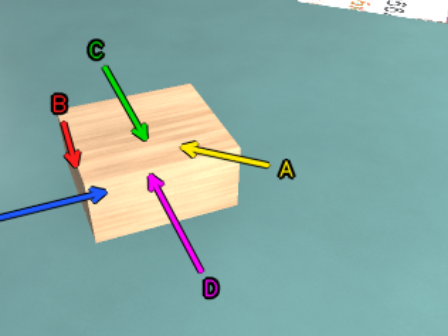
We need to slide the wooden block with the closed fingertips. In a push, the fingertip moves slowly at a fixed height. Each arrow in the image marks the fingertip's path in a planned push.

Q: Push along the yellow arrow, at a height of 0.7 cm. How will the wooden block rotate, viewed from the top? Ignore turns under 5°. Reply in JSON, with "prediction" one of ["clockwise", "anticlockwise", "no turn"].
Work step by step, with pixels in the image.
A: The push goes from (267, 165) to (183, 147).
In the image, it goes mostly left.
The center of mass is at (146, 157). Projected to the push's height, it's at (147, 170).
The push's line passes above the center of mass.
Pushing left, above the center of mass, turns it counterclockwise.
Answer: {"prediction": "anticlockwise"}
